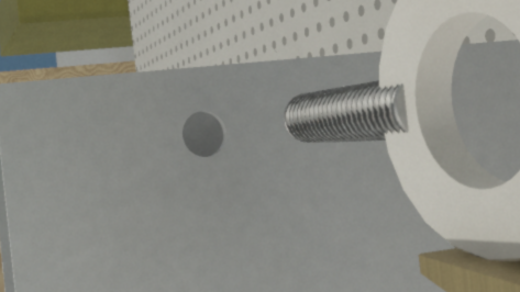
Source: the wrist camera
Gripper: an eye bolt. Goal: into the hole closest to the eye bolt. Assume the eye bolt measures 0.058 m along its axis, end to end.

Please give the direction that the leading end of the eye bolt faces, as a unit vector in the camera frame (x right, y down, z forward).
[-0.20, 0.04, 0.98]
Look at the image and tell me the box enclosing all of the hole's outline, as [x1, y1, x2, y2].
[182, 110, 226, 157]
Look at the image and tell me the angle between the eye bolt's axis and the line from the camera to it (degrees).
27
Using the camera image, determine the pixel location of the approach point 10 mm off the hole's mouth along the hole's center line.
x=225, y=128
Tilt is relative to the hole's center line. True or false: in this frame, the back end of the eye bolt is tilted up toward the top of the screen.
False
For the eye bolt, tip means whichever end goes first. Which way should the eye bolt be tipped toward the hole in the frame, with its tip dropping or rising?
dropping
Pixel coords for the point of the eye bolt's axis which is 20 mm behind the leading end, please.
x=377, y=110
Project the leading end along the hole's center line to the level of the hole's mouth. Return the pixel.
x=254, y=129
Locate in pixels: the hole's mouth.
x=204, y=133
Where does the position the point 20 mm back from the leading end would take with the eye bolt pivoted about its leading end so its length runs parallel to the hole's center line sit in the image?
x=376, y=102
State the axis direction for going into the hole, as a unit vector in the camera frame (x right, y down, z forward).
[-0.20, 0.09, 0.98]
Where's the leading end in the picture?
x=305, y=118
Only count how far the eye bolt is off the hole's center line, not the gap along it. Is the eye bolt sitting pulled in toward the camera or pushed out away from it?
Pushed out away from the camera, 9.5 mm.
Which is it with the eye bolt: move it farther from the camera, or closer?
Move it closer to the camera, 9.5 mm.
